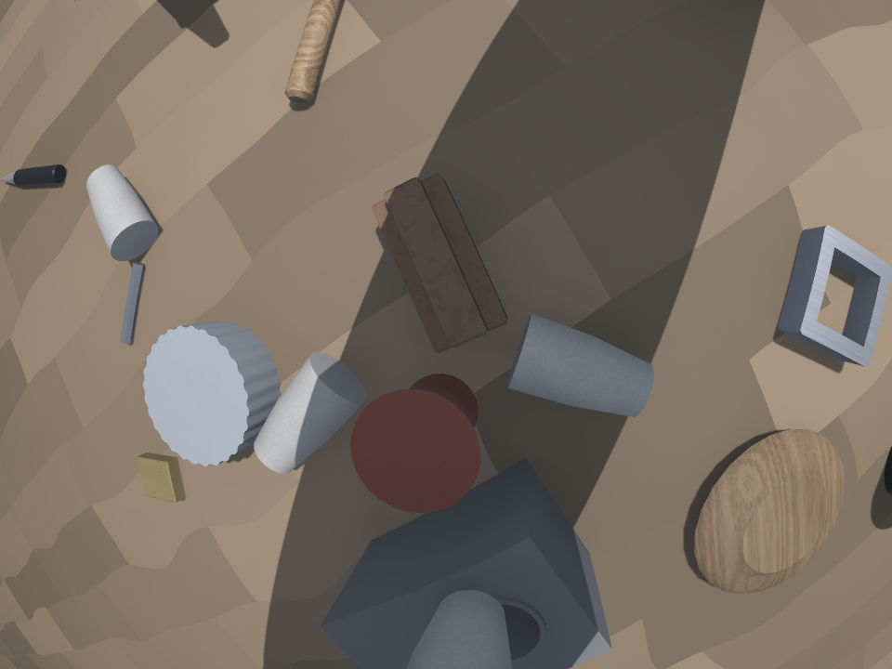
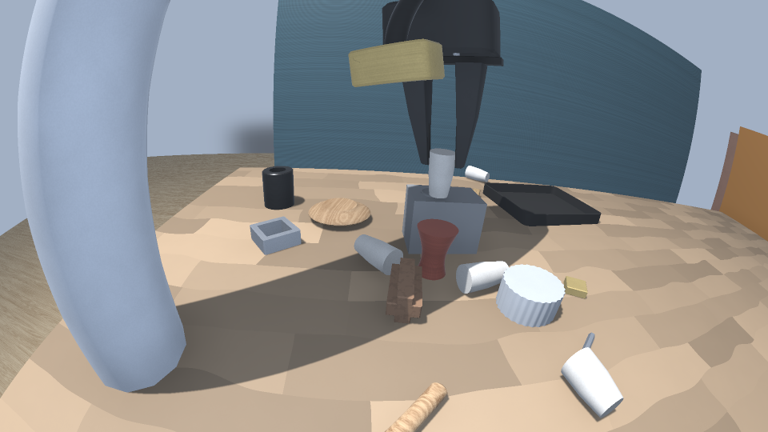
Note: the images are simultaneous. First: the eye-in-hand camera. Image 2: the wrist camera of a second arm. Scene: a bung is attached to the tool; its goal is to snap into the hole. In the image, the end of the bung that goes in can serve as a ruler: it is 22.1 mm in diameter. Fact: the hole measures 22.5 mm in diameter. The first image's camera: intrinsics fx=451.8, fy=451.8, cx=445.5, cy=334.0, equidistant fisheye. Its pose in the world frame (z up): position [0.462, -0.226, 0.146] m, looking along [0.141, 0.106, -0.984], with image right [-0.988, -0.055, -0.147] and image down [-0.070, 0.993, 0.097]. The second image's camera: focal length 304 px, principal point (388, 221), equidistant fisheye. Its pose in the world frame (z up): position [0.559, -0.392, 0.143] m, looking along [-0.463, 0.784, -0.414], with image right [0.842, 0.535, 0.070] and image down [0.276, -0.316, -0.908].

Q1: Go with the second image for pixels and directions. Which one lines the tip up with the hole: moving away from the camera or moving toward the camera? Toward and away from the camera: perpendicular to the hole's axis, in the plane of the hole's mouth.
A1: Away

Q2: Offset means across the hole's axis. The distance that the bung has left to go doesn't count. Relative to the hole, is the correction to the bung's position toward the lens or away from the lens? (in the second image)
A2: Away from the lens

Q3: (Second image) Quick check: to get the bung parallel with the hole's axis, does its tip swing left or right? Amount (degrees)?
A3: Left, 0.7 deg

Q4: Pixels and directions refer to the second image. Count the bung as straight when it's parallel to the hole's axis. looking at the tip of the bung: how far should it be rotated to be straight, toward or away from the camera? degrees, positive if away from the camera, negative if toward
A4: -3.3°

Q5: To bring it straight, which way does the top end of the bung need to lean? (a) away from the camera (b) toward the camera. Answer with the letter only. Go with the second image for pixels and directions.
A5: a

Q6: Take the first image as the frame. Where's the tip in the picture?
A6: (471, 615)

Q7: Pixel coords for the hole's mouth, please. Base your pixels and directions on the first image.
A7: (497, 634)

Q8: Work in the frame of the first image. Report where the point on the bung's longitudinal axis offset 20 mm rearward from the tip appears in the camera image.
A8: (461, 667)

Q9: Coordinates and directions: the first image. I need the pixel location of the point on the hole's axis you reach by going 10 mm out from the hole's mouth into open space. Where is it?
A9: (494, 660)

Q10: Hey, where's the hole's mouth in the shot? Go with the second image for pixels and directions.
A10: (433, 191)

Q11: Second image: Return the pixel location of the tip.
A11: (438, 194)

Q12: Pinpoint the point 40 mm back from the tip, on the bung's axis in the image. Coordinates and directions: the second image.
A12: (443, 152)

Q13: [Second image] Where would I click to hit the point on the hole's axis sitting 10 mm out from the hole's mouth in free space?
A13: (435, 181)

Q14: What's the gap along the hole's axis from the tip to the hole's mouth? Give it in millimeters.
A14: 1 mm

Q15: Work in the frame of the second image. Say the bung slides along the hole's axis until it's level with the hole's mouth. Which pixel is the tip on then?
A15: (438, 195)

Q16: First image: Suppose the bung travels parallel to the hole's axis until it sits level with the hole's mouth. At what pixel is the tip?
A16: (471, 614)

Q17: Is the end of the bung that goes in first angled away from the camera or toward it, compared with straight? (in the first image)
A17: away

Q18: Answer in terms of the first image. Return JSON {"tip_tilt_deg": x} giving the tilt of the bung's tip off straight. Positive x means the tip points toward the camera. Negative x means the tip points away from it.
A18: {"tip_tilt_deg": -3.3}

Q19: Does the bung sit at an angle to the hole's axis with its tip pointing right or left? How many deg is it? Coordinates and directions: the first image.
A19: Right, 0.5 deg
